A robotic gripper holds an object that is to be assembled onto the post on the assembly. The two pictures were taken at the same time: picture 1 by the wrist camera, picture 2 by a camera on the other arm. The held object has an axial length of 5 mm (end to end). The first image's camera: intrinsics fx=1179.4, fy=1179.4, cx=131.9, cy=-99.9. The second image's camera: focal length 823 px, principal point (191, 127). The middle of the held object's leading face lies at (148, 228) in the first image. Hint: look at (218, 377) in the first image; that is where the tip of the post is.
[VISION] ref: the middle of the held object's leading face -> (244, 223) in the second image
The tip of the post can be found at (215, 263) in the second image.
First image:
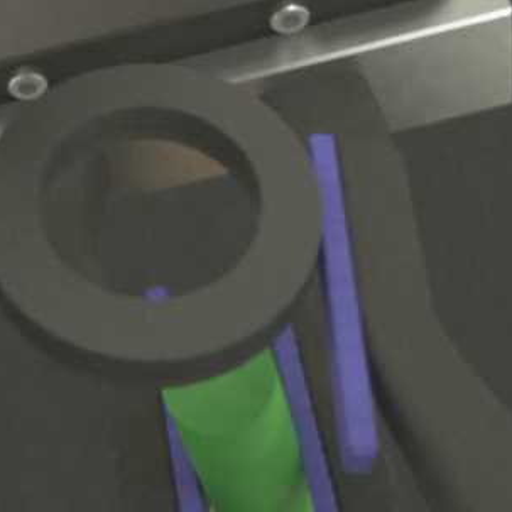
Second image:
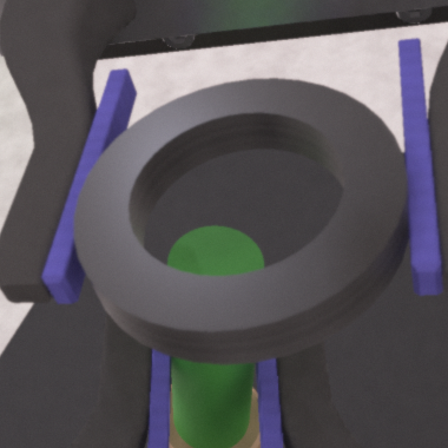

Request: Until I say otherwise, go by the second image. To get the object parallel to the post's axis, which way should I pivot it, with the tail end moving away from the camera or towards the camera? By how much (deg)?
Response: 1.2° towards
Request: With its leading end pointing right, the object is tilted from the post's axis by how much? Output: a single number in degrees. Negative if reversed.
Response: 13.8
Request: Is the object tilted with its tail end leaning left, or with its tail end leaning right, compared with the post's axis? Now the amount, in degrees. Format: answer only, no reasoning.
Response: 13.8° left
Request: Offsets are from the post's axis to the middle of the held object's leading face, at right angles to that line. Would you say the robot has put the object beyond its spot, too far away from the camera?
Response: No
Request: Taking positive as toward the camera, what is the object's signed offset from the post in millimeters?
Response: +6.9 mm
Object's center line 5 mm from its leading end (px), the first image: (149, 196)
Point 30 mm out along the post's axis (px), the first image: (149, 195)
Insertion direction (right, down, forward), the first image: [0.22, 0.73, 0.64]
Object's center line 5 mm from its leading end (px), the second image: (233, 187)
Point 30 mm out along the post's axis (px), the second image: (221, 57)
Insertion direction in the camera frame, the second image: [0.00, 0.72, 0.69]
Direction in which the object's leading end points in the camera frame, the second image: [0.24, 0.73, 0.64]
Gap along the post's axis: 15.7 mm
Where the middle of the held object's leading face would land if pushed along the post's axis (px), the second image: (238, 316)
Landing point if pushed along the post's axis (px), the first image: (182, 316)
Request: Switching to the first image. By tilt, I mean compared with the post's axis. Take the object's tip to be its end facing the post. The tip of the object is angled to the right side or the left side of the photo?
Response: It is angled to the left side.
